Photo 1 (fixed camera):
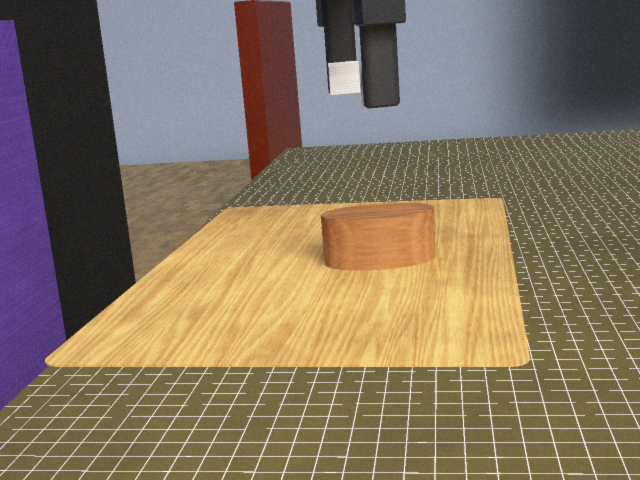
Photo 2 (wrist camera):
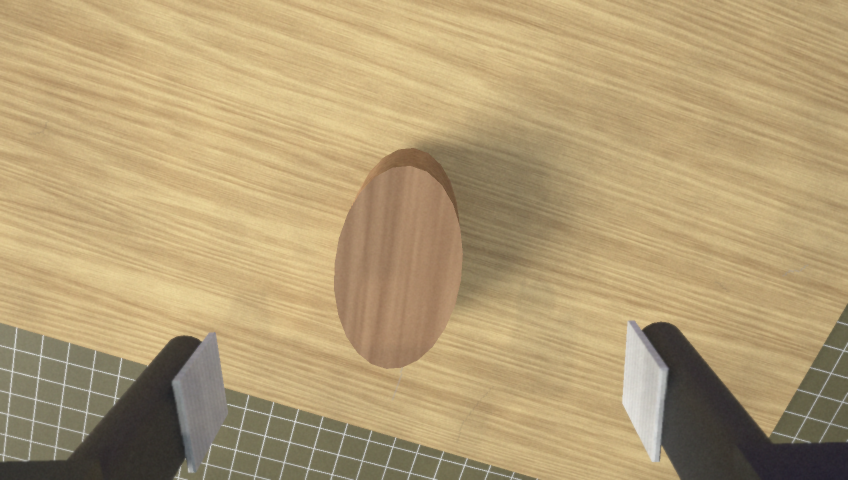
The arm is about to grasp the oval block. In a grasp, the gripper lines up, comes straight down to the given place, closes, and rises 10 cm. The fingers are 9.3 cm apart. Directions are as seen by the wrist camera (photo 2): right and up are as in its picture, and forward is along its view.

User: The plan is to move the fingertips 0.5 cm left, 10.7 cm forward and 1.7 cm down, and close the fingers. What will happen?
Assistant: It slips out as the fingers close.

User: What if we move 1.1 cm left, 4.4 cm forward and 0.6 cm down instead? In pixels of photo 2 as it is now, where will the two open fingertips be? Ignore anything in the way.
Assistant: (234, 361) and (542, 353)

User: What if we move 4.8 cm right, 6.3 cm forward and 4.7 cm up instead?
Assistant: (426, 191) and (709, 181)

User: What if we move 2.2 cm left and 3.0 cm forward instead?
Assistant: (180, 350) and (511, 341)

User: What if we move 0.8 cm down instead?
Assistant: (222, 405) and (624, 395)

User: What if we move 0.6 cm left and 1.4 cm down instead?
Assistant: (197, 431) and (599, 421)

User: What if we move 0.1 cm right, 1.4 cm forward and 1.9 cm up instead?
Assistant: (242, 288) and (610, 277)

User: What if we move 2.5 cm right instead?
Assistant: (328, 373) and (732, 362)
